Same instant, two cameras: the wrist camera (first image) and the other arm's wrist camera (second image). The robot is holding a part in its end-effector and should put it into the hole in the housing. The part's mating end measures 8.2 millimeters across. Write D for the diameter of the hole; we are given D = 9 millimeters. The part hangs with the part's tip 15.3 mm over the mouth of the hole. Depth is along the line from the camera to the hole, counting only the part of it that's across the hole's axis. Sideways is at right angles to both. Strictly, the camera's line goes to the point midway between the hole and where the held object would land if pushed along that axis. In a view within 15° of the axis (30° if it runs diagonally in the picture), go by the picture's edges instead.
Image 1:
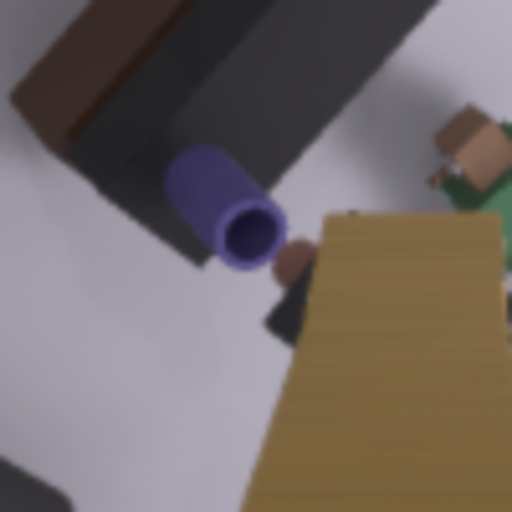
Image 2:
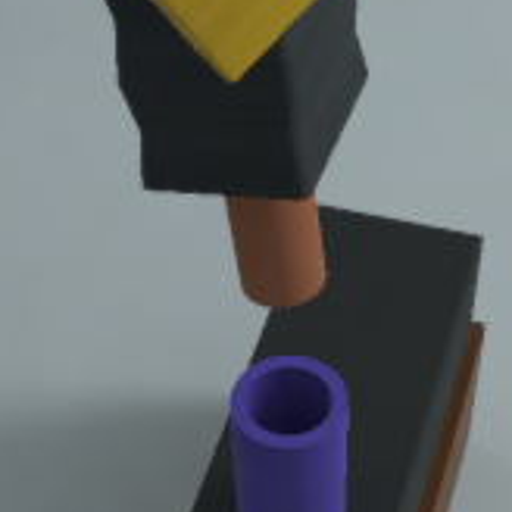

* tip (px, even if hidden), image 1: (297, 265)
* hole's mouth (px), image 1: (251, 235)
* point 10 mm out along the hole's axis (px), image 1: (277, 262)
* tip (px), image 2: (283, 282)
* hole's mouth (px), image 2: (289, 400)
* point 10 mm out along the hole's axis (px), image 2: (287, 336)
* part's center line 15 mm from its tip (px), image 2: (261, 145)
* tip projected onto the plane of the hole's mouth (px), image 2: (286, 384)
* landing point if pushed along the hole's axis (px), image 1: (256, 222)
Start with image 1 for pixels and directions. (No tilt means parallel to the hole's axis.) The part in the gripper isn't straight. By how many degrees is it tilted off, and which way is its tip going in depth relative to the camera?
10°, tip away from the camera
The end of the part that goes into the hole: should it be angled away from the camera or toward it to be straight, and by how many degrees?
Toward the camera, 10°
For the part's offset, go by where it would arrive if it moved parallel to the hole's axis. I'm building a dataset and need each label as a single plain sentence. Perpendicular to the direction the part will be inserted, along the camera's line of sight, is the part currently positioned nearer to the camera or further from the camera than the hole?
It is positioned nearer to the camera.
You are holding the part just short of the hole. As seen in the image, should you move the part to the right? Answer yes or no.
No
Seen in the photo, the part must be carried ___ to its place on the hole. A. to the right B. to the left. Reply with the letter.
B
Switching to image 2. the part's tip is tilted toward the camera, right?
yes
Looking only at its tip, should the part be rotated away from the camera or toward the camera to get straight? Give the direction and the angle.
Away from the camera, 9°
